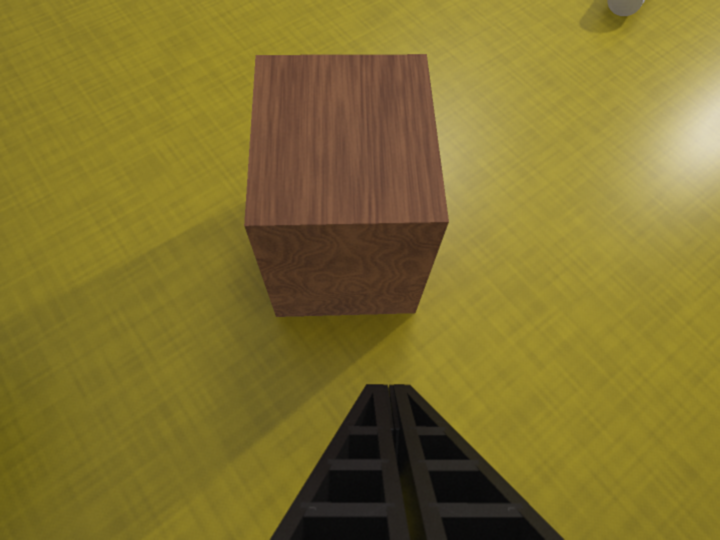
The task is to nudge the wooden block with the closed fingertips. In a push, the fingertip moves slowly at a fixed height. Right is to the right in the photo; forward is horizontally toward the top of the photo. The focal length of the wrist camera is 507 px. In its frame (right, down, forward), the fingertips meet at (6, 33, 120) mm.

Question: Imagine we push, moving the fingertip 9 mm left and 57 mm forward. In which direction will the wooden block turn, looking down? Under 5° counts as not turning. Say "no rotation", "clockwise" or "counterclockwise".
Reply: no rotation

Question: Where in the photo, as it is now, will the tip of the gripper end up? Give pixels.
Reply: (350, 204)

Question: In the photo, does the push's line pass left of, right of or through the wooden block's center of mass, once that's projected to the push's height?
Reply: Through it
